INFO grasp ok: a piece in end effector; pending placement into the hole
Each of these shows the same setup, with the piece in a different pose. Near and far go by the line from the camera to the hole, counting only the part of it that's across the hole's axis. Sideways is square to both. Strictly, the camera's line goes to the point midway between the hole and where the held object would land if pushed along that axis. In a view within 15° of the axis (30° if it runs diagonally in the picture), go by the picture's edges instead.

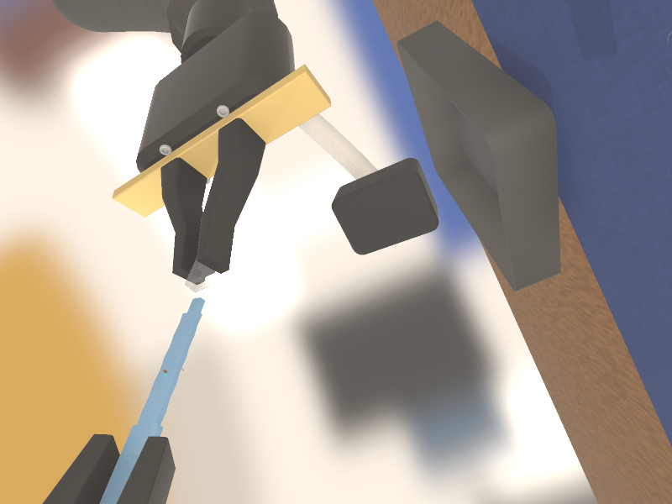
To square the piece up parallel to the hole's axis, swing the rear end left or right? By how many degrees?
0°
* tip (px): [198, 299]

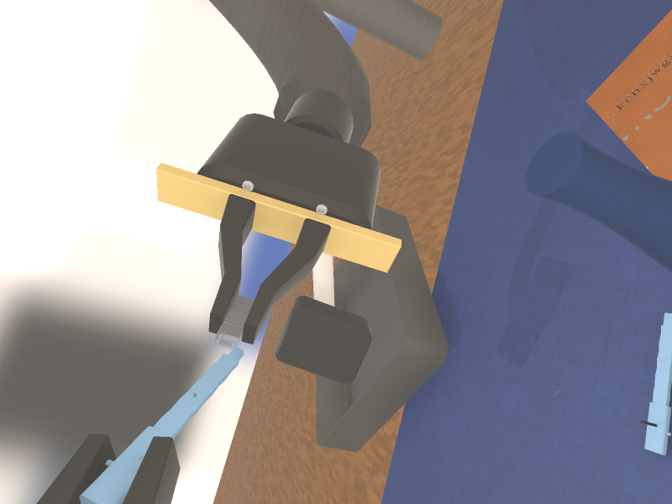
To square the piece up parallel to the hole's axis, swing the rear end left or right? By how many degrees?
13° right
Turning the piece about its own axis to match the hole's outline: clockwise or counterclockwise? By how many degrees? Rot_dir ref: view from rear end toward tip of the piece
0°
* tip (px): [239, 350]
